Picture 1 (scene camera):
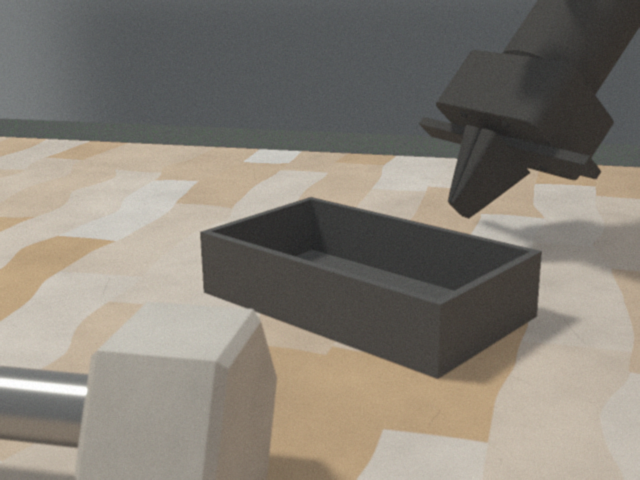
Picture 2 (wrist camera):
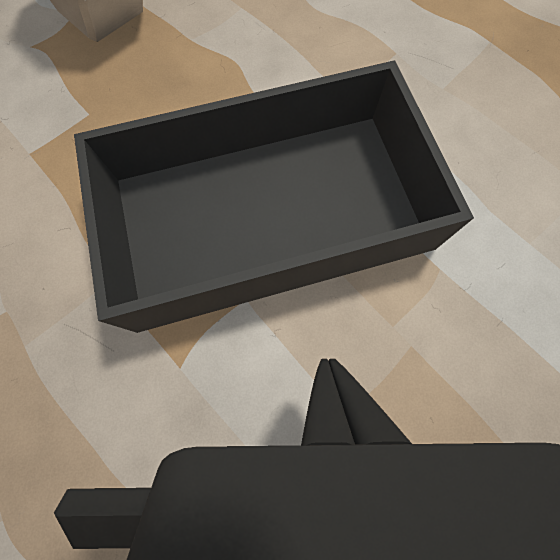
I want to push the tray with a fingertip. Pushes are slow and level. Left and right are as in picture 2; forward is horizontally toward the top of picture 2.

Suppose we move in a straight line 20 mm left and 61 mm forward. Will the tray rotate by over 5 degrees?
No.

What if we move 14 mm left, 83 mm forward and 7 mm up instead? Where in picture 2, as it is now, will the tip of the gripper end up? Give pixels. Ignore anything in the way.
(286, 165)
